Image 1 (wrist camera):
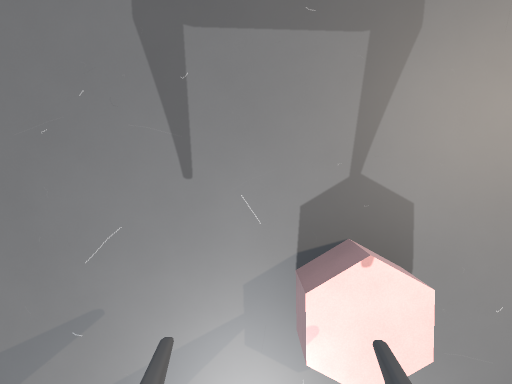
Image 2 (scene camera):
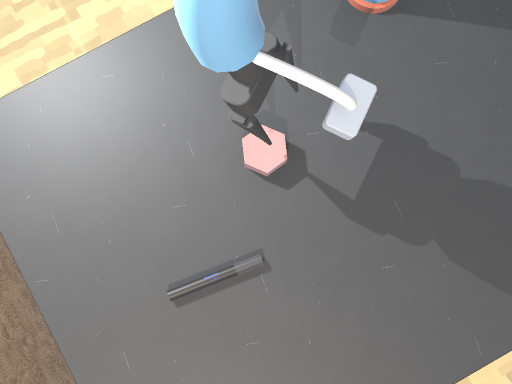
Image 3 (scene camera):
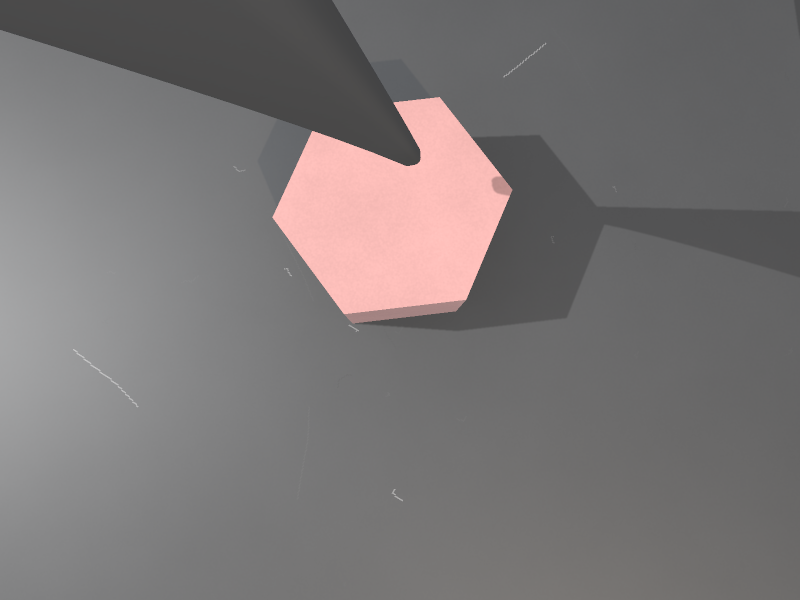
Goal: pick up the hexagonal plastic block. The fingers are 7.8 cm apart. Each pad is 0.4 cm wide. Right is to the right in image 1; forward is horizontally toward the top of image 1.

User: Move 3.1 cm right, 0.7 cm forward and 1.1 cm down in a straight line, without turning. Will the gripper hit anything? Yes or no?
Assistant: No
